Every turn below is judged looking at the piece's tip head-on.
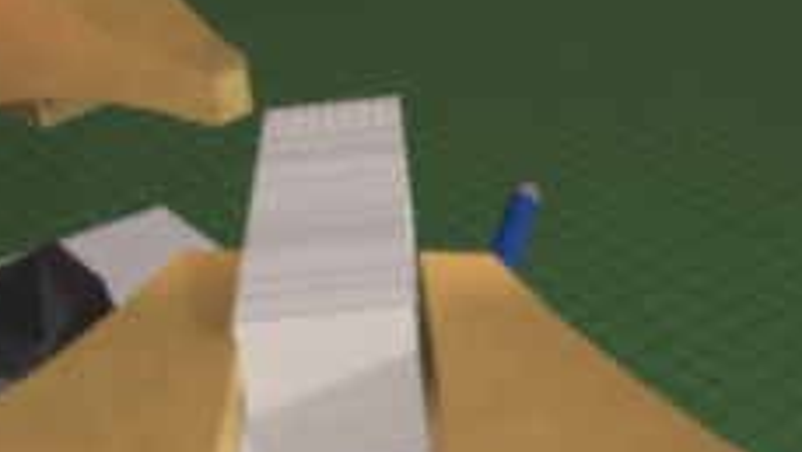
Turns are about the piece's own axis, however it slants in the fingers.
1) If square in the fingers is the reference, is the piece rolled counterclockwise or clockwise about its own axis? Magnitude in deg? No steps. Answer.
Clockwise, 7 degrees

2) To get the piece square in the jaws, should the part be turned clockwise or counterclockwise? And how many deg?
Counterclockwise, 7 degrees
